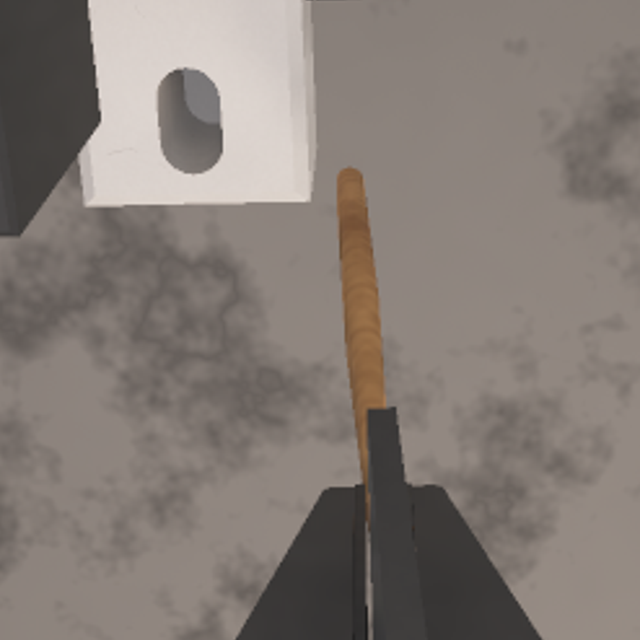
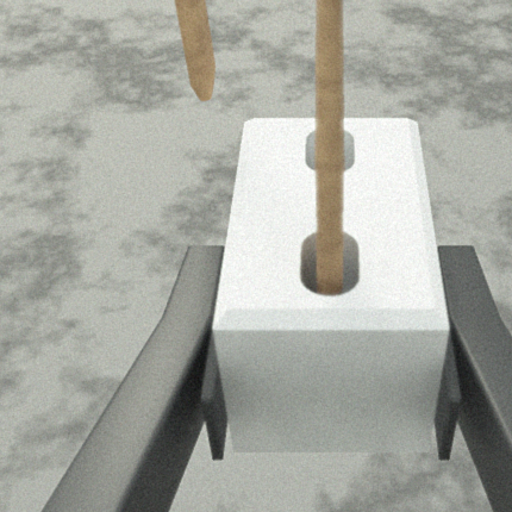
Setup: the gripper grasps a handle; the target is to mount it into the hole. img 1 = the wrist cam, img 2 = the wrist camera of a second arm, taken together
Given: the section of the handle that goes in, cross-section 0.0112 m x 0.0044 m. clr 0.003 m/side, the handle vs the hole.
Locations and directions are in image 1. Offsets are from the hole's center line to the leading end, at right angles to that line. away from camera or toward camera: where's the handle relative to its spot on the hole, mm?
away from camera, 3.1 mm
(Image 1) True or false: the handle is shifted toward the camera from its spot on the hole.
False
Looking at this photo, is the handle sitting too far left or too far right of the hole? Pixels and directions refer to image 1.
It's sitting too far right.
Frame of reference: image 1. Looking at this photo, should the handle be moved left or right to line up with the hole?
It should be moved left.
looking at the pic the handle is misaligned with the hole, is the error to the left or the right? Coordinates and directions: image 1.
to the right
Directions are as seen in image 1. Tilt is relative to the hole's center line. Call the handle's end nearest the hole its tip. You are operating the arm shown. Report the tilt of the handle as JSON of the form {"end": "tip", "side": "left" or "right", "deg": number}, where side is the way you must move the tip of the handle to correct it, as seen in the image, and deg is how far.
{"end": "tip", "side": "right", "deg": 2}
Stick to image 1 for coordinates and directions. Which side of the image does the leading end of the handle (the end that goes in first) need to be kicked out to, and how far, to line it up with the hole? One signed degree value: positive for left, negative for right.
-2°
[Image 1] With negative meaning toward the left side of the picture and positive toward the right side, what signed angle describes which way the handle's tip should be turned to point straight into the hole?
+2°
